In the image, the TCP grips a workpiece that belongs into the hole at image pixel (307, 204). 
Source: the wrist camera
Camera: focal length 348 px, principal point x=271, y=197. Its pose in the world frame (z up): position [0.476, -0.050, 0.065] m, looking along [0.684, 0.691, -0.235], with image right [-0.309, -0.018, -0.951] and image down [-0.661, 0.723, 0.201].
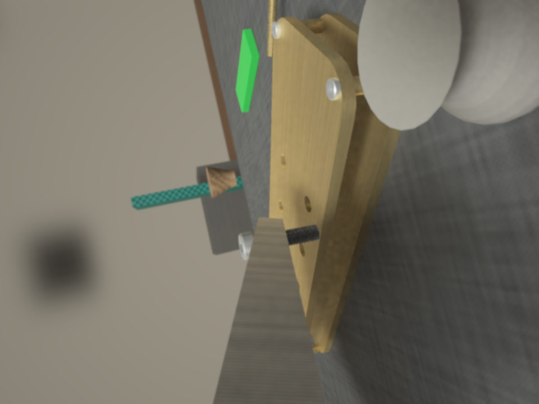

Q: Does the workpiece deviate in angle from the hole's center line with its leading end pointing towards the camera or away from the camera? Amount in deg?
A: away, 0.8°
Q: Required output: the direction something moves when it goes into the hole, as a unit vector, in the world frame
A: [0.00, 0.00, -1.00]
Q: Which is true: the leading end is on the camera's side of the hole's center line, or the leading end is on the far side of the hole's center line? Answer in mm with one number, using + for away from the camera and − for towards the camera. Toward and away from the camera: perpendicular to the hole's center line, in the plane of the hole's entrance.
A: -6.8
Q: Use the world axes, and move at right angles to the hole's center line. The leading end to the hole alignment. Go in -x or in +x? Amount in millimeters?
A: +x, 12.6 mm
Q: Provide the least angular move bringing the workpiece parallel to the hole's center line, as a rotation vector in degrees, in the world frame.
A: [-2, -1, 0]
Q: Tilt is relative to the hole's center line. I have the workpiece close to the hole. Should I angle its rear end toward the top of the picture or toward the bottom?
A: Bottom
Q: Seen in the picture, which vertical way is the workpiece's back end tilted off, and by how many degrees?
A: Up, 2.3°
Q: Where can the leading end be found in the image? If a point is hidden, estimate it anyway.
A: x=316, y=232
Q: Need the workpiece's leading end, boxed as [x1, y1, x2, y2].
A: [313, 224, 320, 240]
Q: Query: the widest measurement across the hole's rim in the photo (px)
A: 17 px
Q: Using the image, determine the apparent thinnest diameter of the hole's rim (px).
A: 6 px
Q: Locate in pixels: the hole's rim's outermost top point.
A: x=305, y=195
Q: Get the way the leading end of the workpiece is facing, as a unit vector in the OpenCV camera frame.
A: [0.96, -0.16, 0.25]
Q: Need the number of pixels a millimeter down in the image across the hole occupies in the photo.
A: 2.6
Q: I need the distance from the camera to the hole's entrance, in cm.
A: 13.3 cm
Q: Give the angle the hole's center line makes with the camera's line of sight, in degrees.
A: 70.7°
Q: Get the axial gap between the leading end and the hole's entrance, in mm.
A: 1.5 mm
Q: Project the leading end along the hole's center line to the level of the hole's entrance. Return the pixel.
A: x=320, y=231
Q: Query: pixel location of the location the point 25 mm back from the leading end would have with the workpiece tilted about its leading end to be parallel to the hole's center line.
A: x=249, y=248
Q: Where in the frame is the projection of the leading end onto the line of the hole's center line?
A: x=304, y=205
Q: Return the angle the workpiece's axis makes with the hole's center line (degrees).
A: 2.4°
